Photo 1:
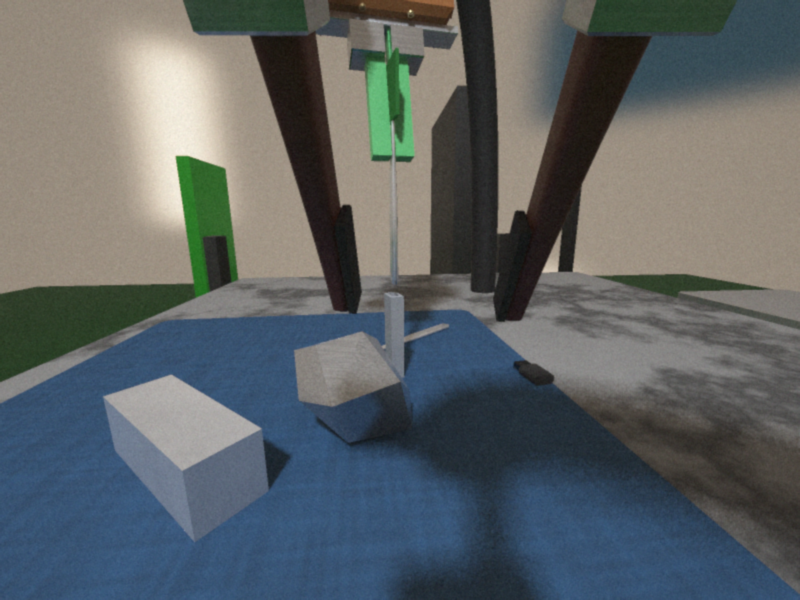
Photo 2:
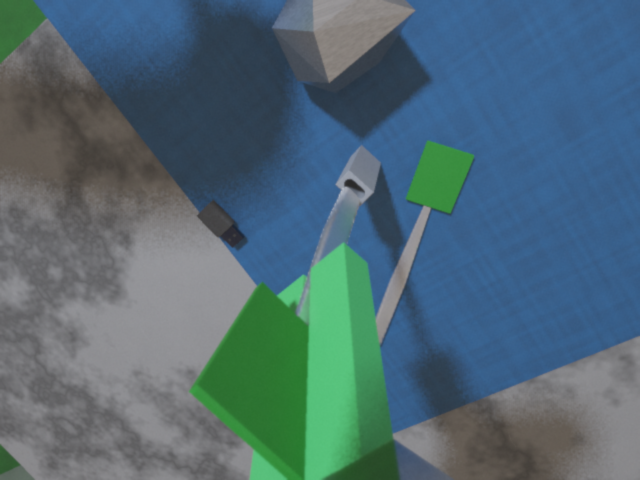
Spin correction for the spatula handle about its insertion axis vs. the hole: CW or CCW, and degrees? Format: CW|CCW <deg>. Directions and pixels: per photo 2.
CCW 5
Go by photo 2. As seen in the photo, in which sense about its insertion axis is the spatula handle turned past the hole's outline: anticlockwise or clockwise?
clockwise
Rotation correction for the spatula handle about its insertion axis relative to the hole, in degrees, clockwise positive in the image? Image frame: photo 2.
-5
